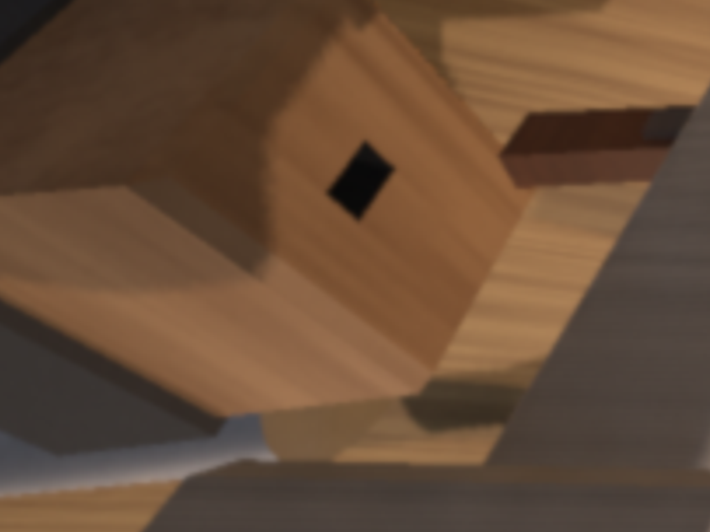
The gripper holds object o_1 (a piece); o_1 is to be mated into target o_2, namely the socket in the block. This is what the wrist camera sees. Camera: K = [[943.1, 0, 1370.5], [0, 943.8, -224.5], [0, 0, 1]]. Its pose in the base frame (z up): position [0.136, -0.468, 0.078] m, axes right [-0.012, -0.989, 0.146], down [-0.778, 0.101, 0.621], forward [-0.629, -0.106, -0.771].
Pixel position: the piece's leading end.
(520, 150)
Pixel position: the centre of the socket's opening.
(362, 180)
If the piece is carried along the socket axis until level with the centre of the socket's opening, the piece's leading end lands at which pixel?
(365, 162)
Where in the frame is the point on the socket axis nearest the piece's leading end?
(517, 167)
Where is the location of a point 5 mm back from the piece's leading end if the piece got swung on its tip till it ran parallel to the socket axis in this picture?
(582, 145)
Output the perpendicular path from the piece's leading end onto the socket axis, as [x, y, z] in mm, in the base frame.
[-0.8, 0.1, 1.2]
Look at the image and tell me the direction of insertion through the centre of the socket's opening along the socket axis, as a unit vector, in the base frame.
[0.10, 1.00, 0.00]
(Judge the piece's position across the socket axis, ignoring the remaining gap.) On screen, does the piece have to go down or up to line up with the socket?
Down
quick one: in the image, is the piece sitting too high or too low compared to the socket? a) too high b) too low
a
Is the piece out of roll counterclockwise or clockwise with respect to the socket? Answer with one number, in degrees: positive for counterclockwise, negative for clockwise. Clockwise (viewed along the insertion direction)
-5
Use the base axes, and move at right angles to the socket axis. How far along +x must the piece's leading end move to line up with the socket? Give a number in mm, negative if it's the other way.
-0.8
